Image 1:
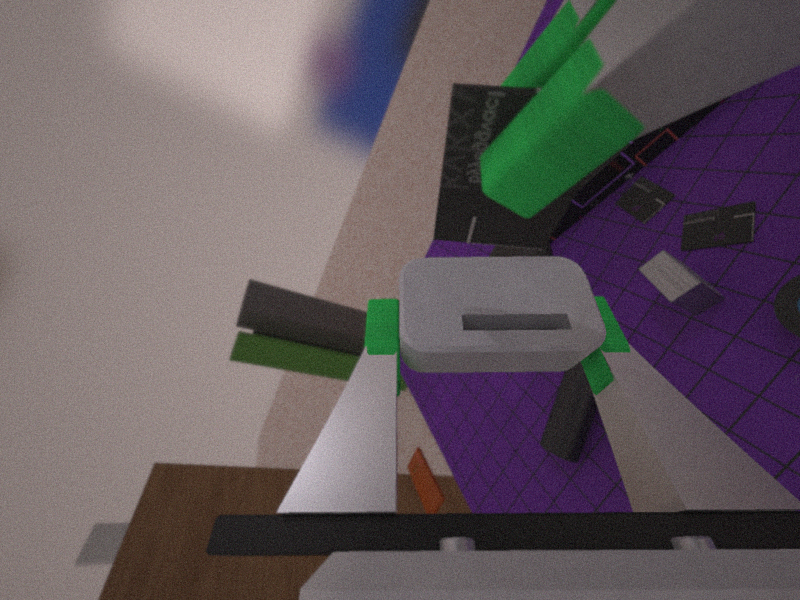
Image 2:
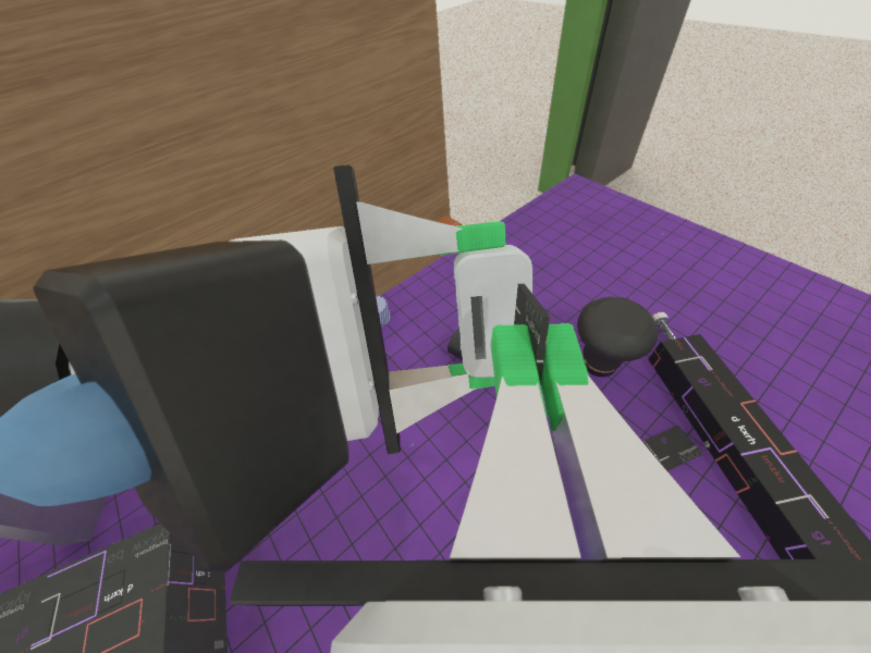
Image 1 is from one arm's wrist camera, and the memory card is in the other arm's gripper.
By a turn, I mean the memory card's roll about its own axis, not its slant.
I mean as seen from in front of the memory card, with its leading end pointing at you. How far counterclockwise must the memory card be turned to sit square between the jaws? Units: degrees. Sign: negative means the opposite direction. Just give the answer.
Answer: -2
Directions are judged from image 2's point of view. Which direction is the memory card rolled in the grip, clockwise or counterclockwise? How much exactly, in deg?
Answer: 2° clockwise
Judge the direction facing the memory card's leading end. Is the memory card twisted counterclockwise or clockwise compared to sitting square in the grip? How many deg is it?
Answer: 2° counterclockwise
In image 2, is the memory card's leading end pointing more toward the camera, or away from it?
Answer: away
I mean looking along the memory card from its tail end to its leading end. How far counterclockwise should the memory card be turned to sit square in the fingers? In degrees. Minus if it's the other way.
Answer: 2
